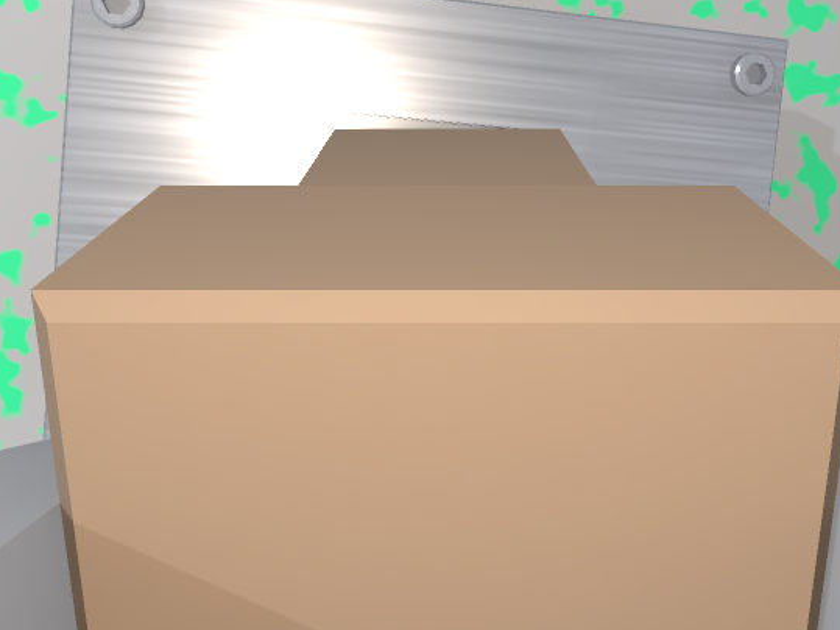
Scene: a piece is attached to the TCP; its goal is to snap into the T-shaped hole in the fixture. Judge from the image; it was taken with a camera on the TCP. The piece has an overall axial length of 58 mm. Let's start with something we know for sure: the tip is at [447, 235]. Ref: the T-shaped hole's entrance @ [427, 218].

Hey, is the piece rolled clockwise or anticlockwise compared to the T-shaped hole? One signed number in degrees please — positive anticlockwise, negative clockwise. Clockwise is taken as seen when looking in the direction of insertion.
6
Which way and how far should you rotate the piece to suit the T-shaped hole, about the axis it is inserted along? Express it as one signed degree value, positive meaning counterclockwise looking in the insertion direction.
-6°
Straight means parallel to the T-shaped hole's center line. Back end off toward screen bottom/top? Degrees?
Toward screen bottom, 11°
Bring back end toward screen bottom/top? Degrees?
Toward screen top, 11°
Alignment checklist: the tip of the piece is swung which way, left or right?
right
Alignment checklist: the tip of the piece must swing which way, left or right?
left
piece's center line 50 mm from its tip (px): [447, 534]
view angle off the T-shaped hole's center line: 11°
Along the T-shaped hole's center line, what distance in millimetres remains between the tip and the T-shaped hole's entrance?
Can't tell exactly when looking along the axis: probably 10 to 22 mm. A look from the side would settle it.
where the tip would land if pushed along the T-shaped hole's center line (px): [425, 218]
